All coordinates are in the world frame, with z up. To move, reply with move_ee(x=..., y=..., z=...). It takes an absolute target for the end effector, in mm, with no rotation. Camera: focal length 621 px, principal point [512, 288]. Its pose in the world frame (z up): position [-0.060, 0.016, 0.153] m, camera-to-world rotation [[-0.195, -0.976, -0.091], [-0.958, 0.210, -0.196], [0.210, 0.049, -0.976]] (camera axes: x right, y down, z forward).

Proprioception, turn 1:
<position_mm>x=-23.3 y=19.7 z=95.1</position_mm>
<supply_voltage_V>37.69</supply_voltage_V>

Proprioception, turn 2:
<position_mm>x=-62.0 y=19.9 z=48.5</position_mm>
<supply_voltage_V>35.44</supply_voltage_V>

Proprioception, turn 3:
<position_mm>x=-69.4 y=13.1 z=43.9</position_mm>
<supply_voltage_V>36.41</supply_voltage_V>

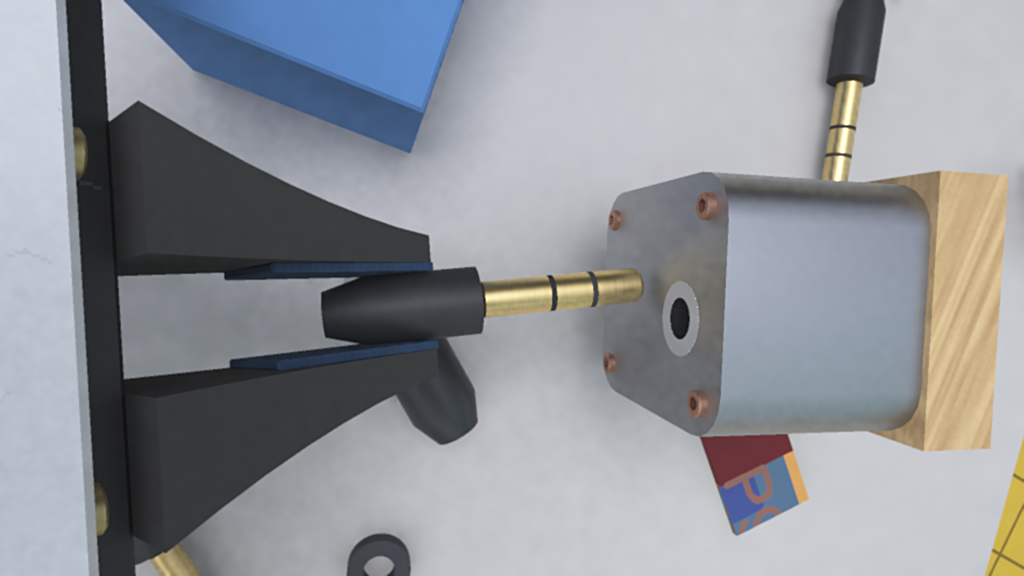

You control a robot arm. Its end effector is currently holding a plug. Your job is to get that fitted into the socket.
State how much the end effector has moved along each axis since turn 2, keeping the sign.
x=-7.4 y=-6.8 z=-4.6
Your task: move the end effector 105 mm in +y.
move_ee(x=-69.4, y=118.1, z=43.9)
